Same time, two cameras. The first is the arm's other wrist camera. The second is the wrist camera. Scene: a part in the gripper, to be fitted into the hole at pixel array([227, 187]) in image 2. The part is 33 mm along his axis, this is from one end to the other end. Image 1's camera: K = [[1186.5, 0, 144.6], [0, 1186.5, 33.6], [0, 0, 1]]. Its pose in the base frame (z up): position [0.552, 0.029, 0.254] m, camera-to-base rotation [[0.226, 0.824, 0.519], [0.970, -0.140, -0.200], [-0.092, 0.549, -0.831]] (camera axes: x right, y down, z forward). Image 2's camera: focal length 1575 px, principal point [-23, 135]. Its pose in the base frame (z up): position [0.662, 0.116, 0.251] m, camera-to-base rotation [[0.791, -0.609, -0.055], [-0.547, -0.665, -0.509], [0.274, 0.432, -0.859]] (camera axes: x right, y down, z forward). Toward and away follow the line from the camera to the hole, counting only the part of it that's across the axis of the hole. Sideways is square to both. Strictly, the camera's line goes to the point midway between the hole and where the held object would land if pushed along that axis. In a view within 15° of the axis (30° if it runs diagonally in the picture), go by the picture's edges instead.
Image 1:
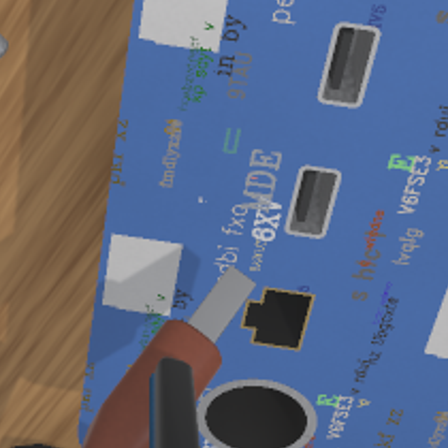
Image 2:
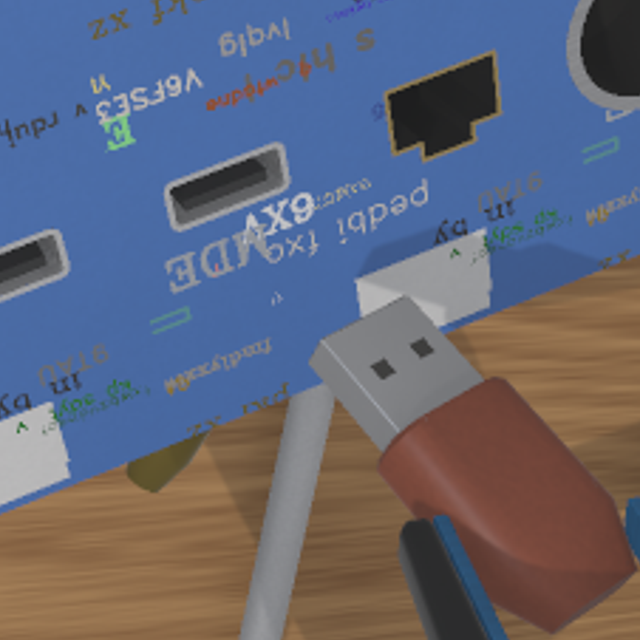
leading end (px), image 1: [231, 291]
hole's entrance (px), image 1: [312, 202]
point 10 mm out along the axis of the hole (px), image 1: [314, 249]
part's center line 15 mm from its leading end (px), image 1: [174, 370]
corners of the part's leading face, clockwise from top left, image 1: [230, 263], [257, 283], [232, 319], [207, 300]
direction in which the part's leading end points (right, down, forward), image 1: [0.55, -0.57, 0.61]
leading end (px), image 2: [357, 327]
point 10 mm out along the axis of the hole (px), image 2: [268, 233]
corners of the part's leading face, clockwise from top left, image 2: [319, 338], [408, 292], [392, 317], [306, 363]
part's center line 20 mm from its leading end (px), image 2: [495, 487]
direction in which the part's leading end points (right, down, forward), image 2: [-0.53, -0.69, 0.50]
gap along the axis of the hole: 1.54 cm
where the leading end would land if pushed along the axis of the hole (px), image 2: [289, 251]
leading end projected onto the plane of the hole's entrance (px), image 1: [234, 218]
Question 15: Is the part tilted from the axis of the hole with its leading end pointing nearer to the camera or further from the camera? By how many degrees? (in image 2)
30° nearer
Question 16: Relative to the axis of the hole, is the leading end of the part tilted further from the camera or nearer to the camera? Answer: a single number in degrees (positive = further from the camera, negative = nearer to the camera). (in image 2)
-30
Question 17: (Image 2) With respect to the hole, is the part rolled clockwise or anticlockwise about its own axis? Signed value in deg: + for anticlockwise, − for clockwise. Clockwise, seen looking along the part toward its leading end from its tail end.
-13
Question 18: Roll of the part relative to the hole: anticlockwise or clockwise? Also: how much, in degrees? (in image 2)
13° clockwise
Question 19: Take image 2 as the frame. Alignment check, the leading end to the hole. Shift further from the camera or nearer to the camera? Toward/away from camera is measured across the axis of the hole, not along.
nearer
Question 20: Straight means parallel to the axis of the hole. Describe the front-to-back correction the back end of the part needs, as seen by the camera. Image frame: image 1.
Leaning toward the camera
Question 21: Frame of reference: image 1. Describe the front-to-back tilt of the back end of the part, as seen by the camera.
Leaning away from the camera
